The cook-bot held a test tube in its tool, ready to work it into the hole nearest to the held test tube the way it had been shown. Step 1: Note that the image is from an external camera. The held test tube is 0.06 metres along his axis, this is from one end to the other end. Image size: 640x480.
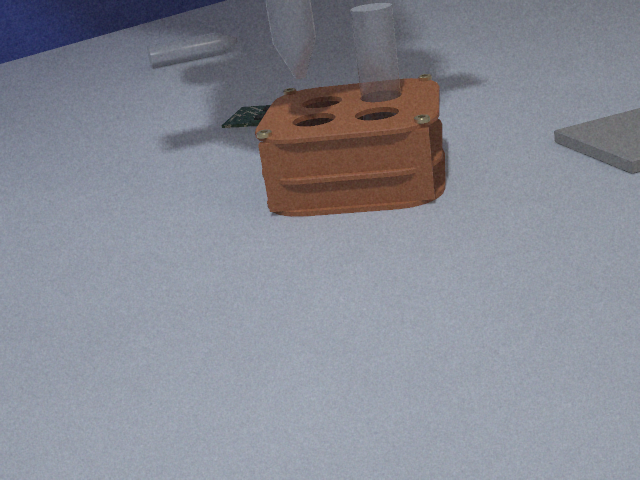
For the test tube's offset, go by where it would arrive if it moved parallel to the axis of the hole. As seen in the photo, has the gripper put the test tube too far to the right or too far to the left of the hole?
It has put it too far to the left.

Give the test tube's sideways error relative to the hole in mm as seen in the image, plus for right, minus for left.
-2.5 mm

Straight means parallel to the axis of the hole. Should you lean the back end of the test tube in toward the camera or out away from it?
away
